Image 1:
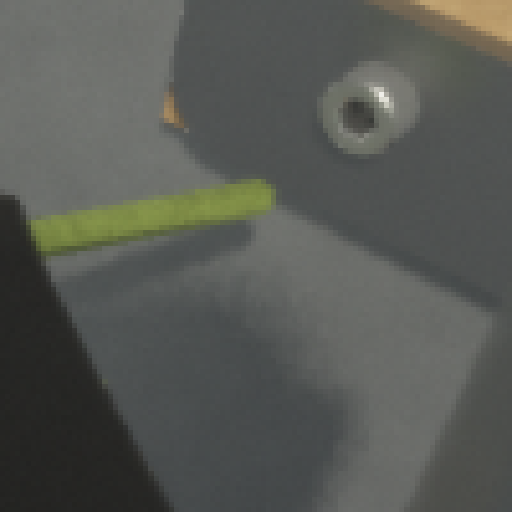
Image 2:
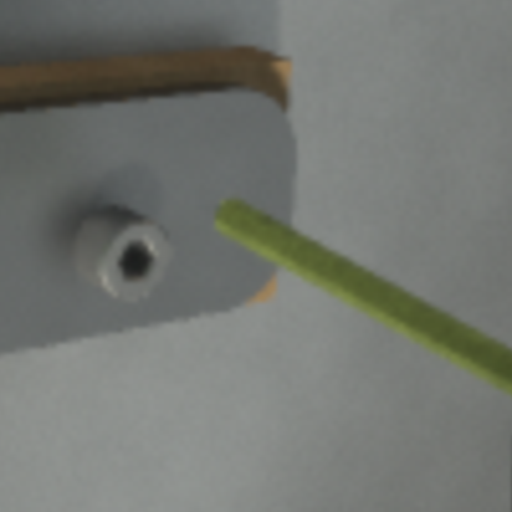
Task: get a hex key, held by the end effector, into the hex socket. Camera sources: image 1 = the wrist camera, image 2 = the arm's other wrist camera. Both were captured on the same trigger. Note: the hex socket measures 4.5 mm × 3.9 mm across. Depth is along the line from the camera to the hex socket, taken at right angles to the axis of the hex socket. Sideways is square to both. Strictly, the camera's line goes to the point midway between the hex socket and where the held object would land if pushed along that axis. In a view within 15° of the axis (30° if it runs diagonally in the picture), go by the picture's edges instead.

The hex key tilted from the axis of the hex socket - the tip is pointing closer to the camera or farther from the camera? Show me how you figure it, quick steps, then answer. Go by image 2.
Tip at [224, 212]
30 mm back along its center line: [449, 337]
If it were straight, that would be at [410, 299]
The difference has a component of 61.2 px farther from the camera
At about 7.06 px/mm, that's 61.2 / 7.06 = 8.7 mm
Its rear end leans asin(8.7 / 30) = 17° that way, so its tip points closer to the camera
Answer: closer
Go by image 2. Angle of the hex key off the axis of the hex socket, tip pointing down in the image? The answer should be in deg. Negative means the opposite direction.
-3
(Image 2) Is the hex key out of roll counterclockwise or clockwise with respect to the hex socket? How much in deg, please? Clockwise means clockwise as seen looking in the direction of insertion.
Can't tell exactly from this view: probably between 21° clockwise and 12° counterclockwise. I'd look again from closer, or from another side.
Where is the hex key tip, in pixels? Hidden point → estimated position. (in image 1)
[262, 197]
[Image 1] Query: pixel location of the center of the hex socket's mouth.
[355, 119]
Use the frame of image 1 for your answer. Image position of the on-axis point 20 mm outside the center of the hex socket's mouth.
[263, 189]
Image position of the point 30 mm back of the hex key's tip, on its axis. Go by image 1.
[71, 232]
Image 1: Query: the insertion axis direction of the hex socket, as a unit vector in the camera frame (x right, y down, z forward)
[0.66, -0.38, 0.65]
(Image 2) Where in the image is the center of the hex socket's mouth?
[137, 260]
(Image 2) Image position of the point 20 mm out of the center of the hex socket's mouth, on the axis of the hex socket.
[247, 318]
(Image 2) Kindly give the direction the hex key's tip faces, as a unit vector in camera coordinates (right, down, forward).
[-0.78, -0.44, 0.44]
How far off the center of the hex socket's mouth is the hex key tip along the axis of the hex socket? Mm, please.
10.0 mm
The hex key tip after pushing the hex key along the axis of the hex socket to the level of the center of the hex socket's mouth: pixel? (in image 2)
[170, 187]
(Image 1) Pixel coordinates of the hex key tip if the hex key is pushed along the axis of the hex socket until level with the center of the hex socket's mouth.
[307, 163]
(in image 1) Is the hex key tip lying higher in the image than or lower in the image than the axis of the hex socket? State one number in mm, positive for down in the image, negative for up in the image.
0.6
